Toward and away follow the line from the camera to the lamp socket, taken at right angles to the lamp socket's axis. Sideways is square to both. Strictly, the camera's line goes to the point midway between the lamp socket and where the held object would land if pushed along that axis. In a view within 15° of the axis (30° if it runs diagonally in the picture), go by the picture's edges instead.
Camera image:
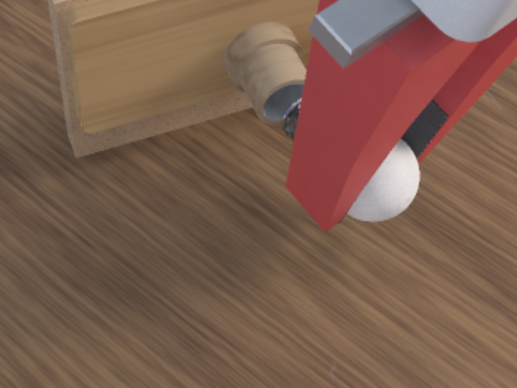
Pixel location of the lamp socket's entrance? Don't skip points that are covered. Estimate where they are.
(287, 102)
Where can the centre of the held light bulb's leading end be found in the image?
(297, 113)
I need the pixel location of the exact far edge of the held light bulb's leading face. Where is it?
(302, 123)
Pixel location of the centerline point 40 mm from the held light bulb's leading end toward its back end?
(399, 197)
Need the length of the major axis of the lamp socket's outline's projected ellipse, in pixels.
53 px
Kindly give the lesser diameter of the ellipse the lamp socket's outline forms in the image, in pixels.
31 px
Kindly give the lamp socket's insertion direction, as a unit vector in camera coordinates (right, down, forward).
[-0.31, -0.70, 0.64]
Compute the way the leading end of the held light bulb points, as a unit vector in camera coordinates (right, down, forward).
[-0.62, -0.56, 0.55]
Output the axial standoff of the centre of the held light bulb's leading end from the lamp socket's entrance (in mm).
2.3 mm
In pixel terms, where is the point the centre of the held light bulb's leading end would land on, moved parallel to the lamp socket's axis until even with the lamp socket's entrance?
(294, 107)
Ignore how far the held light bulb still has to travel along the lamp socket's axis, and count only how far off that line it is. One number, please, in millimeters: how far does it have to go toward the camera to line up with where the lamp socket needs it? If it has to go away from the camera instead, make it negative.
+3.6 mm
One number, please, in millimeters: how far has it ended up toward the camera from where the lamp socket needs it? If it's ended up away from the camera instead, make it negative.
-3.6 mm
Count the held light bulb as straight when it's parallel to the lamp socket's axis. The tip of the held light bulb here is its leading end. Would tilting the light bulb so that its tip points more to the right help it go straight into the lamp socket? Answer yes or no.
yes
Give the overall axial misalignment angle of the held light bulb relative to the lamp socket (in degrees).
20°
